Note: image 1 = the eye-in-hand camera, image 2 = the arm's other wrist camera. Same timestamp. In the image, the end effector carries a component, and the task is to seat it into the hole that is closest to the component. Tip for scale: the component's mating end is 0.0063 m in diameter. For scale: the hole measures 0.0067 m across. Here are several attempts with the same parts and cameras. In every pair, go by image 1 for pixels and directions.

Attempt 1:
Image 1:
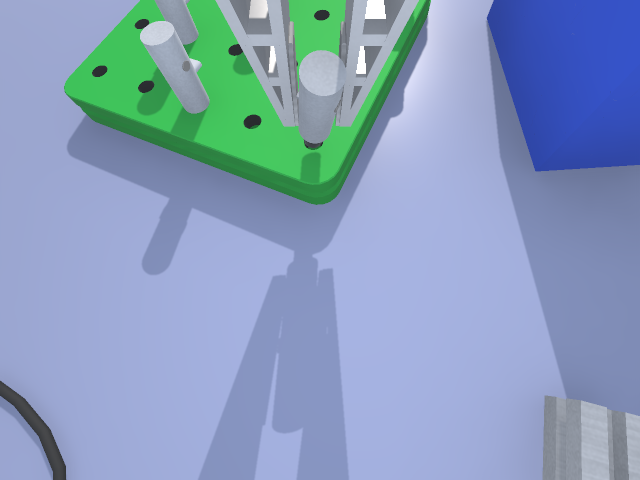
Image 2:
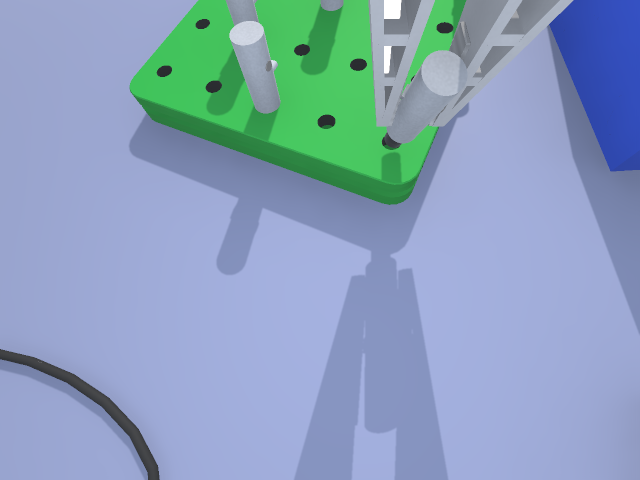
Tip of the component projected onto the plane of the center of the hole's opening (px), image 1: [313, 145]

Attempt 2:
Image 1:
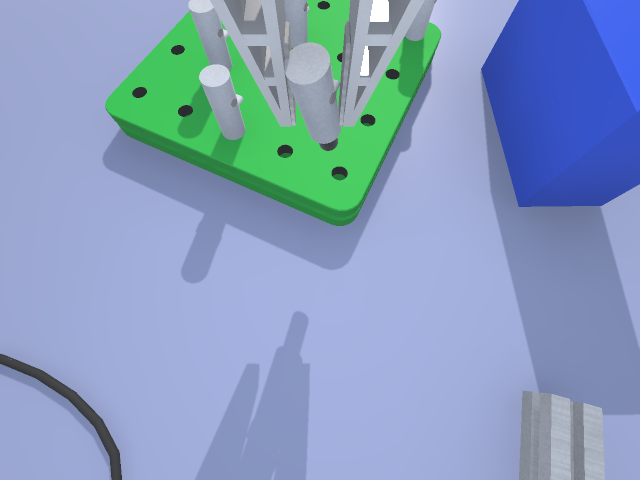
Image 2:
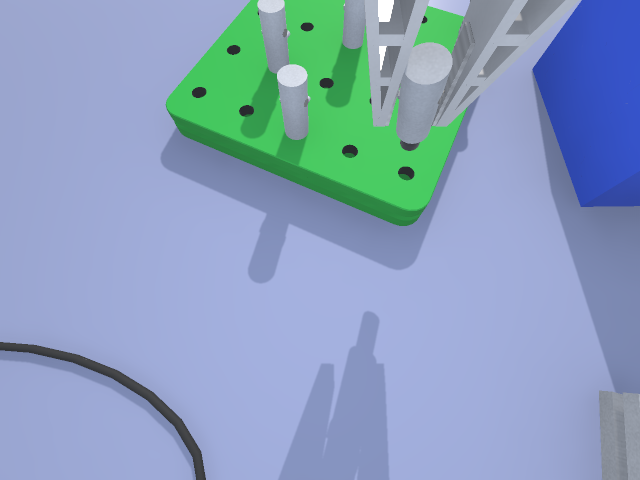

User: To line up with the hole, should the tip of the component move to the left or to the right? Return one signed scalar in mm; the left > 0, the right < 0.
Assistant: -4.8
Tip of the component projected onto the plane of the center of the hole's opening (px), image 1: [326, 180]

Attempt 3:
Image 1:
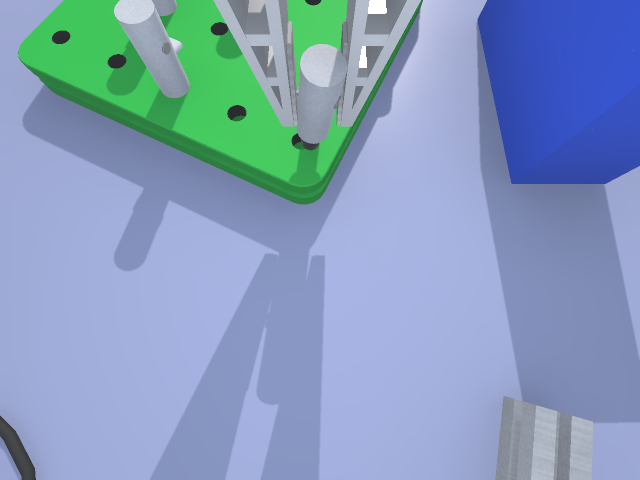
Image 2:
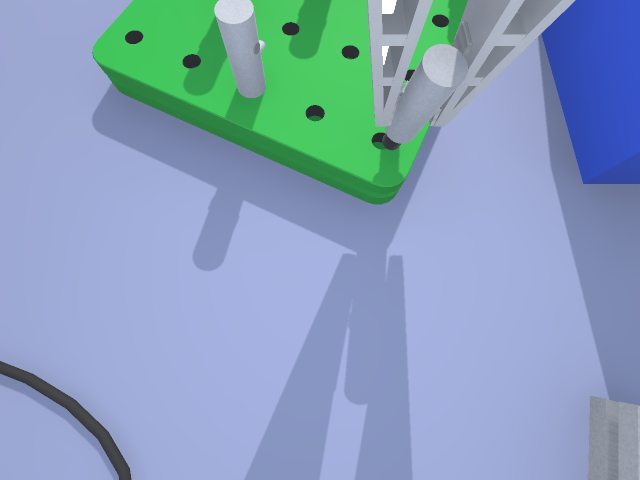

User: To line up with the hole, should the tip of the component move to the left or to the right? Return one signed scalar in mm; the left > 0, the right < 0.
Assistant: +3.0
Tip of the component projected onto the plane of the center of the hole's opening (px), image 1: [310, 142]
